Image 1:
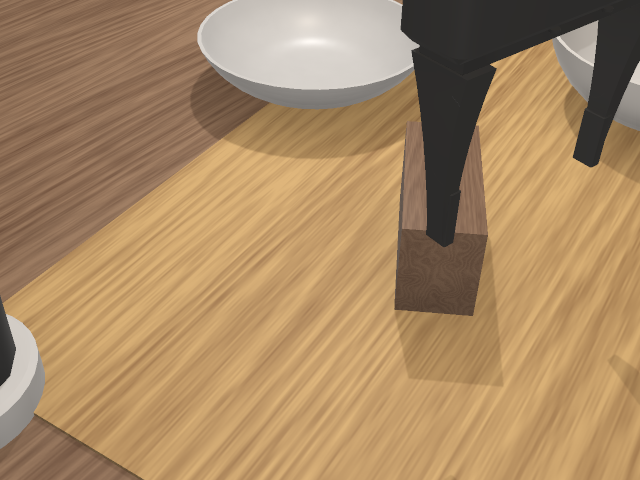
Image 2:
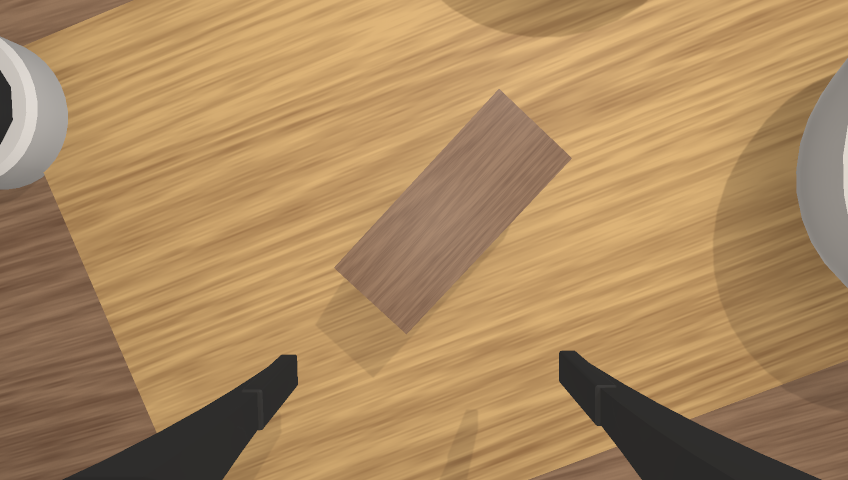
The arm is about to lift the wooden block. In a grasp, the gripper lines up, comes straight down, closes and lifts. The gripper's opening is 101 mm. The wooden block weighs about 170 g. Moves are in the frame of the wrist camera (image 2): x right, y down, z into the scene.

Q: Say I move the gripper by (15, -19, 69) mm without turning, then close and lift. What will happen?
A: It slips out as the fingers close.

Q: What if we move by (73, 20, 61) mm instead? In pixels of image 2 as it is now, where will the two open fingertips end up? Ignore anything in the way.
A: (467, 366) and (648, 363)

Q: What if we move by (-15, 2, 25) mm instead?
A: (285, 354) and (506, 351)

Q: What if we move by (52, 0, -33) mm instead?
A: (433, 410) and (776, 406)

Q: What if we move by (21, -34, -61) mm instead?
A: (293, 315) and (761, 308)
